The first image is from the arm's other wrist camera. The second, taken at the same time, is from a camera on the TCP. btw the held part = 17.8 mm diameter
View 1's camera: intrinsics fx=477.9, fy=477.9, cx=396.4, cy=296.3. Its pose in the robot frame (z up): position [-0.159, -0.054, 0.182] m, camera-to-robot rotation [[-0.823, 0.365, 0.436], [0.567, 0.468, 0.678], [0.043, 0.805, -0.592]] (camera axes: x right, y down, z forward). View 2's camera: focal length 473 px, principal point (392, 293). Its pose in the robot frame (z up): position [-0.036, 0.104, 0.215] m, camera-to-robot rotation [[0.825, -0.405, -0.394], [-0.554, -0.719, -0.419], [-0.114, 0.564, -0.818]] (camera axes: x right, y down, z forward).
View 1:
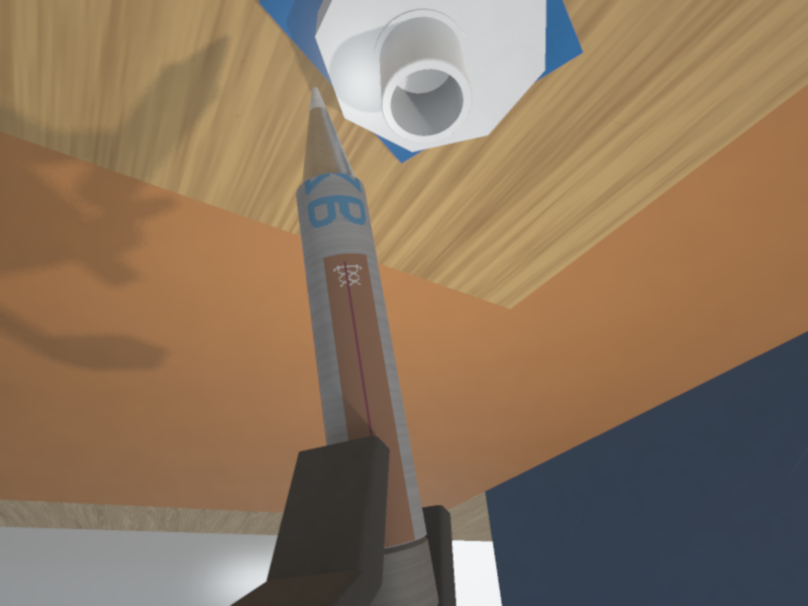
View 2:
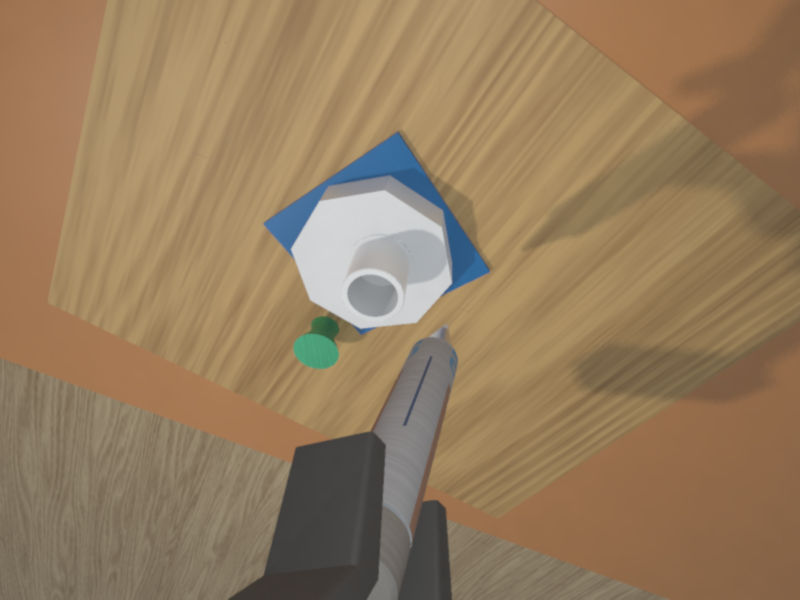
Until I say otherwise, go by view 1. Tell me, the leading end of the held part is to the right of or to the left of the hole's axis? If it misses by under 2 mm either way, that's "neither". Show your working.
Leading end at (315, 89), hole at (426, 104)
Gap along the axis ≈ 5.4 mm
Pushed straight in, it lands at (316, 79)
Its miss has a component of 110.1 px to the left
Scale that way ≈ 3.36 px/mm
Offset = 110.1 / 3.36 = 32.8 mm
Answer: left
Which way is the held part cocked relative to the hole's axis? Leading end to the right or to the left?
left
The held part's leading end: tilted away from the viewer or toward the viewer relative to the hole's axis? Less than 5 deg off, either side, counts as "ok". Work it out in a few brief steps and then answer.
Leading end at (315, 89)
50 mm back along its center line: (338, 247)
If it were straight, that would be at (301, 213)
The difference has a component of 42.6 px away from the viewer
At about 3.04 px/mm, that's 42.6 / 3.04 = 14.0 mm
Its back end leans asin(14.0 / 50) = 16° that way, so its leading end points toward the viewer
Answer: toward
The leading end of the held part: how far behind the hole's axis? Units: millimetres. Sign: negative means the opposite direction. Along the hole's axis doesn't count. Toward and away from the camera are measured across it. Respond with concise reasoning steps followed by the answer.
View 1: leading end at (315, 89), hole at (426, 104)
View 2: leading end at (446, 326), hole at (372, 296)
Let g be the gap along the axis, d the offset away from view 1's camera, and s the offset to the right in view 1
s ≈ -32.7 mm
In view 1 it looks -9.4 mm out along the axis: 0.53 g + 0.83 d + 0.16 s = -9.4
In view 2 it looks 4.4 mm out along the axis: 0.59 g - 0.79 d + 0.16 s = 4.4
Solving: g = 5.2 mm, d = -8.3 mm
Answer: -8.3
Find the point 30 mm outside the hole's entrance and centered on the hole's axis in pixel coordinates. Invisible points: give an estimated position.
(435, 167)
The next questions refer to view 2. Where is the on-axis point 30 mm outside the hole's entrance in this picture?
(360, 340)
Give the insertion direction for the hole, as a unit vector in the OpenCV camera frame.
[0.11, -0.56, 0.82]
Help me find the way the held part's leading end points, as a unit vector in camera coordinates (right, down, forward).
[0.24, -0.29, 0.93]
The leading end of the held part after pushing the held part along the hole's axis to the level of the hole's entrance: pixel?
(446, 318)
